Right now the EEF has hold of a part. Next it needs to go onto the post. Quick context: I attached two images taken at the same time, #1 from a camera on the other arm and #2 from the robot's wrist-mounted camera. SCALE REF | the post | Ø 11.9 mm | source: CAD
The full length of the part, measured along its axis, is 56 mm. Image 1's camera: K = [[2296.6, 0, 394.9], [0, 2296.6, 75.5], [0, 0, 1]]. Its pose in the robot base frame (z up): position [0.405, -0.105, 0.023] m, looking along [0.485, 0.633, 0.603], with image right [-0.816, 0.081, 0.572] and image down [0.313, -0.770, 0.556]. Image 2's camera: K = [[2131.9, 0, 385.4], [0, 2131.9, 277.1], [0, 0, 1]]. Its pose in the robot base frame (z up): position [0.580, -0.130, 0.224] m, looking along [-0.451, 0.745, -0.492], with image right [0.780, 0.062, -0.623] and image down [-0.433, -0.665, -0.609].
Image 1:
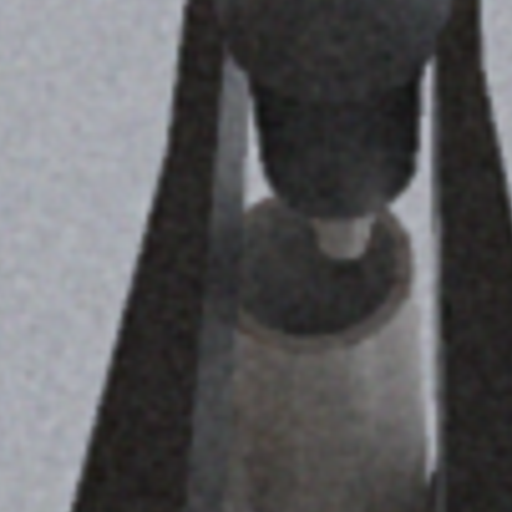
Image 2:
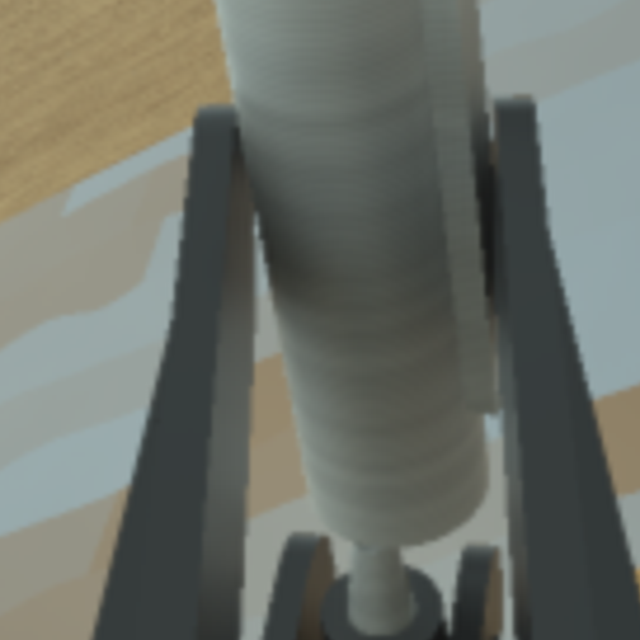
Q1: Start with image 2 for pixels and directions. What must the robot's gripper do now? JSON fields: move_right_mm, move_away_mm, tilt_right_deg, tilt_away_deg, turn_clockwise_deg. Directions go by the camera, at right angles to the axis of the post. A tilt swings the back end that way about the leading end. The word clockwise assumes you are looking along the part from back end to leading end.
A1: {"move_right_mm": -2.5, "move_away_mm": -0.9, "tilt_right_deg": 2, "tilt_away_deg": 0, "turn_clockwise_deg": 0}
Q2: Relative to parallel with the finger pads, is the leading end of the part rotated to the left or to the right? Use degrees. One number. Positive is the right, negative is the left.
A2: 4
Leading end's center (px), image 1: (313, 264)
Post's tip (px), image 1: (343, 238)
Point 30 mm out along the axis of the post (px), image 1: (352, 455)
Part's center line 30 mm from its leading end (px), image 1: (338, 475)
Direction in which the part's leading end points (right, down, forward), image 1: [-0.04, -0.64, -0.77]
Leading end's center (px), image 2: (399, 481)
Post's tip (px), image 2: (373, 535)
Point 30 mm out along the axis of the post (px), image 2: (343, 264)
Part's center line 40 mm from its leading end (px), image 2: (341, 90)
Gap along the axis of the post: 5.3 mm
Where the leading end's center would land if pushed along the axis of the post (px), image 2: (403, 524)
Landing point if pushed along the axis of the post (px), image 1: (311, 222)
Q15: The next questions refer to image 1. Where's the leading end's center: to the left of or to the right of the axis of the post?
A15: Left
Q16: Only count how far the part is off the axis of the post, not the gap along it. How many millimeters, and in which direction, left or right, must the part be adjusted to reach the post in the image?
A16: 2.2 mm, right
